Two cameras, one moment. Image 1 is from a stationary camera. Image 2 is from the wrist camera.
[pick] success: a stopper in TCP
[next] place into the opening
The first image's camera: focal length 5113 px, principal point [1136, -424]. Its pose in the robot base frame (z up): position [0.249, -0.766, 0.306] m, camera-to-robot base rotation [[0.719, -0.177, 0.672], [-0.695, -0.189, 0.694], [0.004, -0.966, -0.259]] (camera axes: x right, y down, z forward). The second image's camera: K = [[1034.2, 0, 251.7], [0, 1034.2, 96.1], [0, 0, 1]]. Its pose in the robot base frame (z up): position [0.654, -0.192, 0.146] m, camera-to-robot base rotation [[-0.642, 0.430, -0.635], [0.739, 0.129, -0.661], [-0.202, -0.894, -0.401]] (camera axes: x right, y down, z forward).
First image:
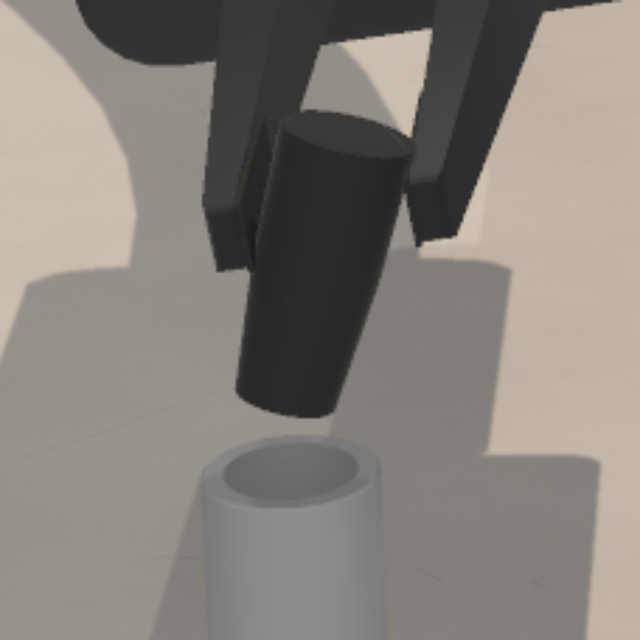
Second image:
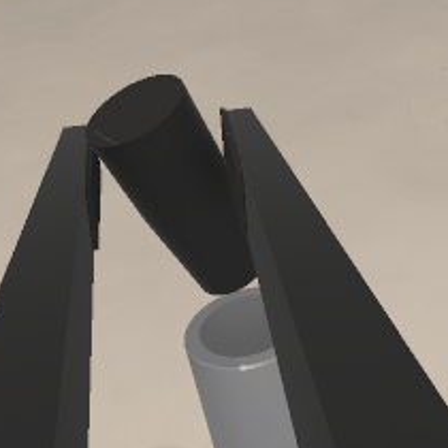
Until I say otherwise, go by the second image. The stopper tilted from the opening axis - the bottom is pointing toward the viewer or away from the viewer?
away
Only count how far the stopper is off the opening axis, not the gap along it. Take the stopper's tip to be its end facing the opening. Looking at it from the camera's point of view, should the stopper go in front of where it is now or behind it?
front
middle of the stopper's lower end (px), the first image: [285, 398]
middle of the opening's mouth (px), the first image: [290, 471]
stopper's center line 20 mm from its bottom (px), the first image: [323, 238]
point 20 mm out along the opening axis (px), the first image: [284, 313]
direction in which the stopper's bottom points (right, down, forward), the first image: [-0.25, 0.96, 0.14]
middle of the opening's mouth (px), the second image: [247, 324]
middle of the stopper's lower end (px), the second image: [233, 266]
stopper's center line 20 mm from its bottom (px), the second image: [175, 174]
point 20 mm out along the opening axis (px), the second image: [220, 219]
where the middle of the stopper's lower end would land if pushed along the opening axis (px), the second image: [246, 318]
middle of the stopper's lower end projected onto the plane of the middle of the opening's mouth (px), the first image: [288, 477]
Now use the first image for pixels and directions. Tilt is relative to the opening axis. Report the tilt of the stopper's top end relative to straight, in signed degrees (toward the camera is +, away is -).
-4°
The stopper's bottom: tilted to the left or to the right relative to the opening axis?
left
